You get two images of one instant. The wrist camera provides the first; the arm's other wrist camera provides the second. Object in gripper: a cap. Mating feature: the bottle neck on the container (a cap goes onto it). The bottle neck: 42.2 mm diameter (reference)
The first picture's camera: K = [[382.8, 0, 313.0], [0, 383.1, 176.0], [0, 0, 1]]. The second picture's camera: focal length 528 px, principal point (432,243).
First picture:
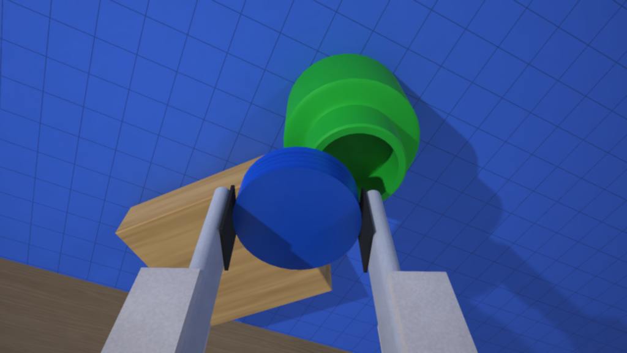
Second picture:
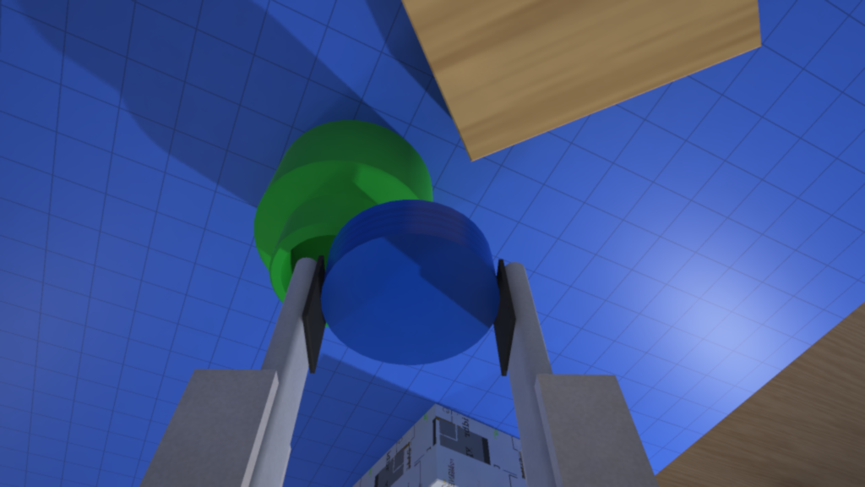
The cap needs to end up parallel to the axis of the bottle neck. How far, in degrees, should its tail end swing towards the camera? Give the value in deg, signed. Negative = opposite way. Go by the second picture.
2.3
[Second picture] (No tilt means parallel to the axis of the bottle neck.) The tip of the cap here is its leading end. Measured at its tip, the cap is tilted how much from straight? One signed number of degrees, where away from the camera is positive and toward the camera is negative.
-2.3°
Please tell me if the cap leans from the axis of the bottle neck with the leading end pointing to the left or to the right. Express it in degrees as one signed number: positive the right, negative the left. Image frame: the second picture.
-1.6
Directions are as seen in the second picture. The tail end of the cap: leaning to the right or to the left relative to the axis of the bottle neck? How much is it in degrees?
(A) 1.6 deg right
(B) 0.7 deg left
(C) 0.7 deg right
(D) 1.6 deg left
A
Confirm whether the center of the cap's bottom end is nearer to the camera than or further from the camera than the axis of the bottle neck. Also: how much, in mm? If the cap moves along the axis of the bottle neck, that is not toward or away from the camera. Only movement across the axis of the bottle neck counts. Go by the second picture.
Nearer, 13.3 mm
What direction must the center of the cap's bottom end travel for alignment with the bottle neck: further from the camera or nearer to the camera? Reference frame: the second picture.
Further
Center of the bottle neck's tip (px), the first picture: (356,170)
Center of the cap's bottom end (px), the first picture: (298,198)
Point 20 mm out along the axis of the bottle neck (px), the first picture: (362,200)
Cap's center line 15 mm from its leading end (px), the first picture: (297,221)
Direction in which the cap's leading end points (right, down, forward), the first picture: [0.01, -0.52, 0.85]
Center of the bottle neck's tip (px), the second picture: (336,280)
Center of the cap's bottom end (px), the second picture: (410,268)
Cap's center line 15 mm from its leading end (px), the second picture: (410,303)
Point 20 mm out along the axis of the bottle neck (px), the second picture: (326,324)
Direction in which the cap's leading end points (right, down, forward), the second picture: [-0.04, -0.60, 0.80]
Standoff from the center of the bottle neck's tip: 6.5 mm
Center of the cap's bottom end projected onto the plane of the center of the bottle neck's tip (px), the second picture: (411,255)
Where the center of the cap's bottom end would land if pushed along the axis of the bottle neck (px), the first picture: (299,189)
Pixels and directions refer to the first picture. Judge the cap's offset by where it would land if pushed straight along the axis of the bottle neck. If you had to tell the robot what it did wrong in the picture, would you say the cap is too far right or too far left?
I'd say it's too far left.
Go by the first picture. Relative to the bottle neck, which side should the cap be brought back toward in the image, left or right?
Right
